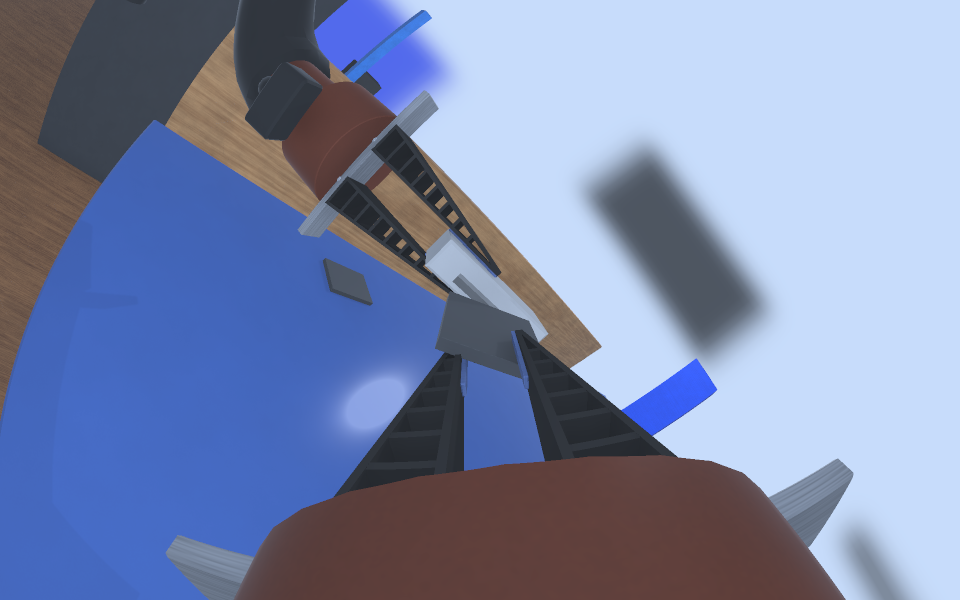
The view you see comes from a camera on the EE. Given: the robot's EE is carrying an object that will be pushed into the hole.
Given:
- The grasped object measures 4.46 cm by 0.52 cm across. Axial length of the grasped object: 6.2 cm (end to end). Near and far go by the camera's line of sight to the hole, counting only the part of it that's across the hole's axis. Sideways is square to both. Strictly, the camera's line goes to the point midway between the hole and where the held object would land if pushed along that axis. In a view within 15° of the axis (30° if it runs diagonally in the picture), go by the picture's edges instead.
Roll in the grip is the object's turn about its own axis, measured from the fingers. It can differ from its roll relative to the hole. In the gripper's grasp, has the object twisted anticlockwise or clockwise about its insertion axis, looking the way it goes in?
Clockwise
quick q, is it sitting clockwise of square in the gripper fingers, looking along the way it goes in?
yes
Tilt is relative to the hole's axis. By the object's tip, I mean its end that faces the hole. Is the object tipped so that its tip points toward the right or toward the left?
Its tip points toward the right.
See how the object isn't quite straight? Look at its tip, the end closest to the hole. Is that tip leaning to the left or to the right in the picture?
Right
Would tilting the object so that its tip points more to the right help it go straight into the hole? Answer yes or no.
no
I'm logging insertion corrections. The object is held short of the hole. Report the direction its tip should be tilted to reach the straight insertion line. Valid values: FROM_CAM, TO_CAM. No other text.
TO_CAM
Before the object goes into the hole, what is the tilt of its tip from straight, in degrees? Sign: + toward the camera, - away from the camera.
-6.0°
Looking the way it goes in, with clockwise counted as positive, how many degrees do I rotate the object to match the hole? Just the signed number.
+23.6
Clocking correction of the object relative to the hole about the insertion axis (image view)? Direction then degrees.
CW 23.6 deg
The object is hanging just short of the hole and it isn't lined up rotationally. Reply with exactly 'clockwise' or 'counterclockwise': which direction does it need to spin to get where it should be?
clockwise
